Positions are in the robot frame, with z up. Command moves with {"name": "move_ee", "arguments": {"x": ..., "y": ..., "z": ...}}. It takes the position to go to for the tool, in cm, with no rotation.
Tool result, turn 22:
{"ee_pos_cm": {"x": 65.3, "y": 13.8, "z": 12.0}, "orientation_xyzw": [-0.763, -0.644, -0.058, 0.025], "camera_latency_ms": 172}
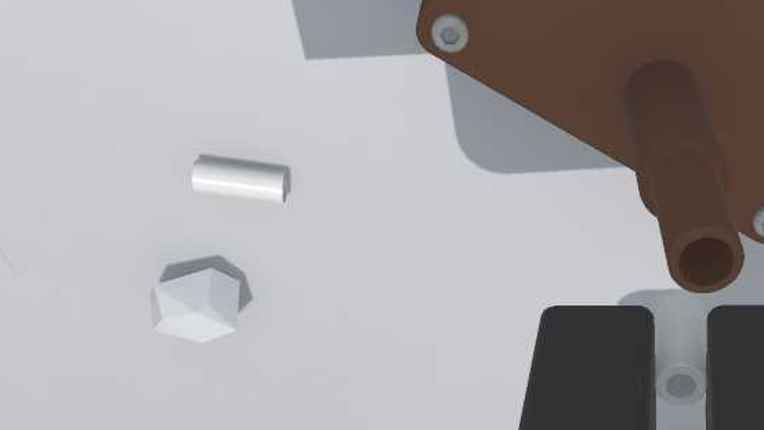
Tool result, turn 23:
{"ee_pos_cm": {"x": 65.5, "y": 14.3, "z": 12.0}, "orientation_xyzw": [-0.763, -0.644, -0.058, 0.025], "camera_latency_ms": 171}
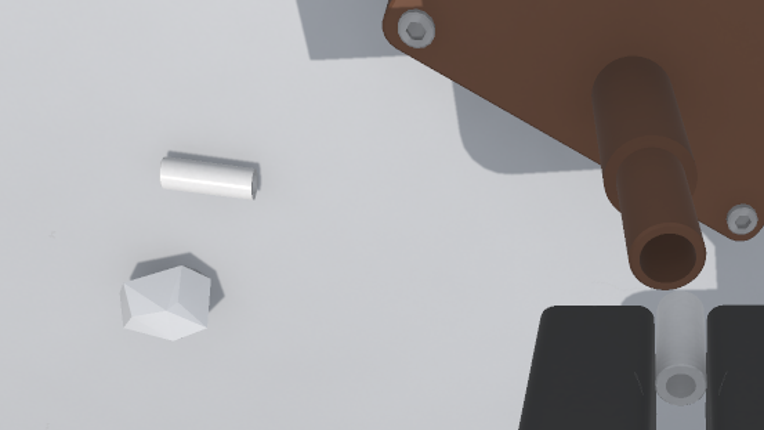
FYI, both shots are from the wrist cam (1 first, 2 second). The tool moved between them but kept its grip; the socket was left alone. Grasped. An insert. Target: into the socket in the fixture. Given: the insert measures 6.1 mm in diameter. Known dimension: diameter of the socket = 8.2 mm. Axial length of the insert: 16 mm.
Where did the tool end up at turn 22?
{"x": 65.3, "y": 13.8, "z": 12.0}
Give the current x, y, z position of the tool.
{"x": 65.5, "y": 14.3, "z": 12.0}
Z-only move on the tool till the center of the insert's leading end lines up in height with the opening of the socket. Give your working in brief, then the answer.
Now at {"x": 65.5, "y": 14.3, "z": 12.0}
Move by {"x": 0.0, "y": 0.0, "z": -1.5}
x: 65.5 + 0.0 = 65.5
y: 14.3 + 0.0 = 14.3
z: 12.0 - 1.5 = 10.5
=> {"name": "move_ee", "arguments": {"x": 65.5, "y": 14.3, "z": 10.5}}
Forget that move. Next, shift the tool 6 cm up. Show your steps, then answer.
Now at {"x": 65.5, "y": 14.3, "z": 12.0}
Move by {"x": 0.0, "y": 0.0, "z": 6.0}
x: 65.5 + 0.0 = 65.5
y: 14.3 + 0.0 = 14.3
z: 12.0 + 6.0 = 18.0
=> {"name": "move_ee", "arguments": {"x": 65.5, "y": 14.3, "z": 18.0}}
